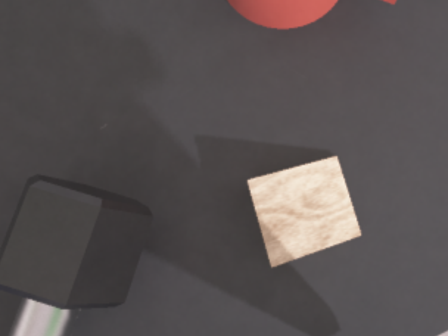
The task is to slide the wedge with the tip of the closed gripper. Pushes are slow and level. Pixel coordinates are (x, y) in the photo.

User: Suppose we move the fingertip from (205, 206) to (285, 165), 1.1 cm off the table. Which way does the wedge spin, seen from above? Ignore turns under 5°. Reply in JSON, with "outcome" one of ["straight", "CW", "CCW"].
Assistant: {"outcome": "CW"}
